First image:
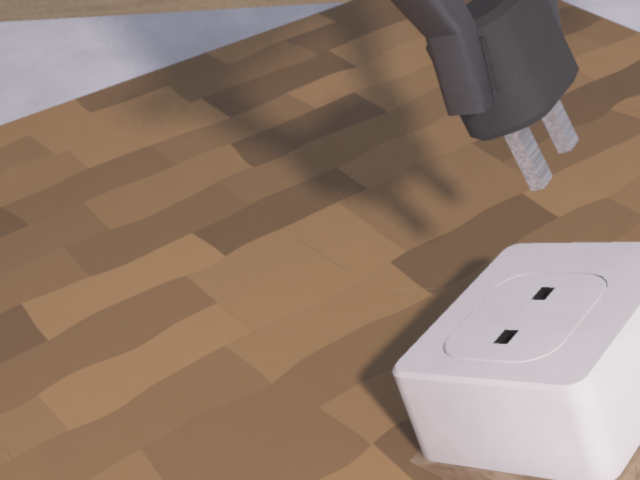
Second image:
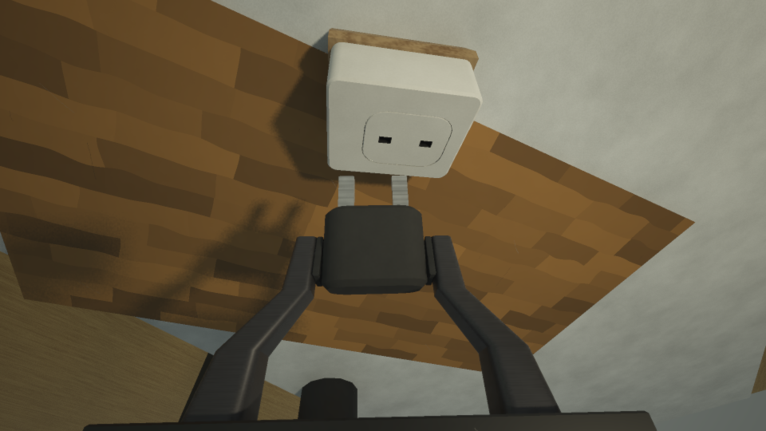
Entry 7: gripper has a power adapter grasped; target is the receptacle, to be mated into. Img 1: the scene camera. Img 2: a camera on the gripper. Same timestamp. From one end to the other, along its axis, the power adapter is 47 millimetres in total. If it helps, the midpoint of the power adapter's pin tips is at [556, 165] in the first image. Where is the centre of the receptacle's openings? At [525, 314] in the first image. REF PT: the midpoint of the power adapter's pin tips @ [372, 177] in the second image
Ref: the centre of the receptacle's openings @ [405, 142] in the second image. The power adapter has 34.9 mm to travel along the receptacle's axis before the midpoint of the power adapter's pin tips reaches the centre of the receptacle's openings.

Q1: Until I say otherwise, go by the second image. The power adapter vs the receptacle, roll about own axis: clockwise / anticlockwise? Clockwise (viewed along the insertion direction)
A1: anticlockwise
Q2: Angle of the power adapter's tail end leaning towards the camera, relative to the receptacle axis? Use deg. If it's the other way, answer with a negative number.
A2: -10
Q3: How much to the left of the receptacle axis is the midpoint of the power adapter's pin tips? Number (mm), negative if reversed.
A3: 16
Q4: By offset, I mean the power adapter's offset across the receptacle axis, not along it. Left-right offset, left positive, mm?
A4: 16 mm
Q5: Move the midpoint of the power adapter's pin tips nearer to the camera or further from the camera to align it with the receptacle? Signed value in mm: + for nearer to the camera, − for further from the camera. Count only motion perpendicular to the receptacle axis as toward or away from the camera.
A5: -14
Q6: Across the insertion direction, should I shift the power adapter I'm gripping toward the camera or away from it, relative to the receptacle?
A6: I should shift it away from the camera.
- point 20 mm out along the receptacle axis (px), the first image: [504, 250]
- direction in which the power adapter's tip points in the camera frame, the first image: [0.47, 0.84, 0.26]
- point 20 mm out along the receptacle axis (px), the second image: [408, 170]
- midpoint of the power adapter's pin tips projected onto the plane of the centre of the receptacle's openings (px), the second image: [372, 122]
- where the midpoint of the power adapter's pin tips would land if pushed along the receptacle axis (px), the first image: [589, 279]
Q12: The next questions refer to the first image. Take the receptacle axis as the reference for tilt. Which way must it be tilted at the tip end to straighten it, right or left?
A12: left
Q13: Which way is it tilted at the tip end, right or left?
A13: right
